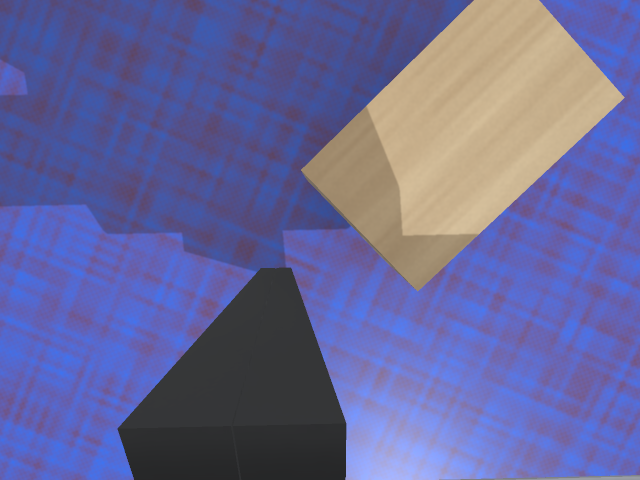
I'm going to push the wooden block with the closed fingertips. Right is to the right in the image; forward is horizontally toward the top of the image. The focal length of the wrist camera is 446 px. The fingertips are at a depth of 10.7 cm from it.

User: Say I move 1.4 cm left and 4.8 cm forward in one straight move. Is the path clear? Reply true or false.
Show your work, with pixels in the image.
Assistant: Path of the gripper's tip: (278, 291) to (213, 83)
Height above the table: 1.3 cm to 1.3 cm
Nothing is in the way.
Answer: true

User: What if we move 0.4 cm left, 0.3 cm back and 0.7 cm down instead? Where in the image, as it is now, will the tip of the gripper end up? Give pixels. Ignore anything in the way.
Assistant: (266, 296)

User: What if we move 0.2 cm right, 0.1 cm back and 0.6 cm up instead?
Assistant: (284, 301)
